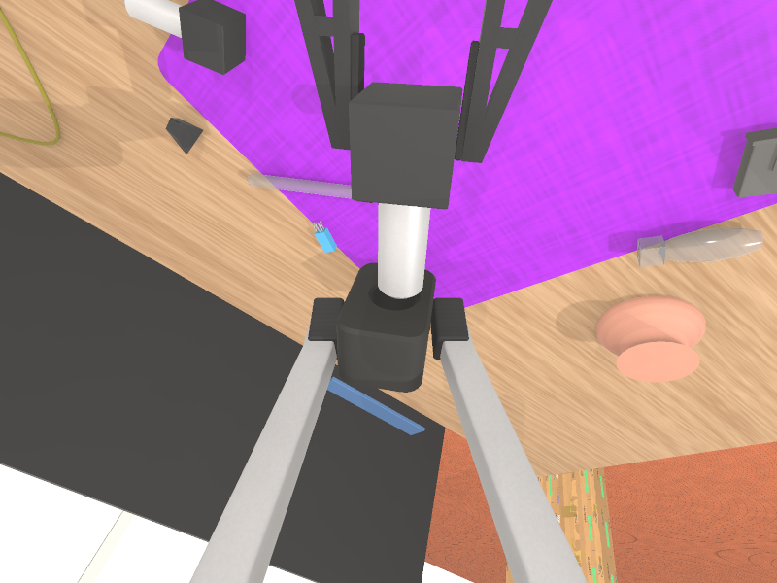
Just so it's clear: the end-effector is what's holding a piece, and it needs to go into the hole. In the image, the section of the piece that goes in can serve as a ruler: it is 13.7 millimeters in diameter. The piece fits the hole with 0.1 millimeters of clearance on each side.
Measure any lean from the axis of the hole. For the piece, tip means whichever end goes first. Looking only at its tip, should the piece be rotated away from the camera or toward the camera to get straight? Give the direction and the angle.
Toward the camera, 3°
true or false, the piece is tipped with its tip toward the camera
false
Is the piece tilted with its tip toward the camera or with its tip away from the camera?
It's tilted 3° with its tip away from the camera.
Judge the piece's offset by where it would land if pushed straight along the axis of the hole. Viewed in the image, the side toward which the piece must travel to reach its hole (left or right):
Left
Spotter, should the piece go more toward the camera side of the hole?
Yes
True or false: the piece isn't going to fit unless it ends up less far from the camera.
True
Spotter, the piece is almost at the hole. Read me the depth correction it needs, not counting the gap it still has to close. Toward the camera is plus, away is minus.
+2 mm
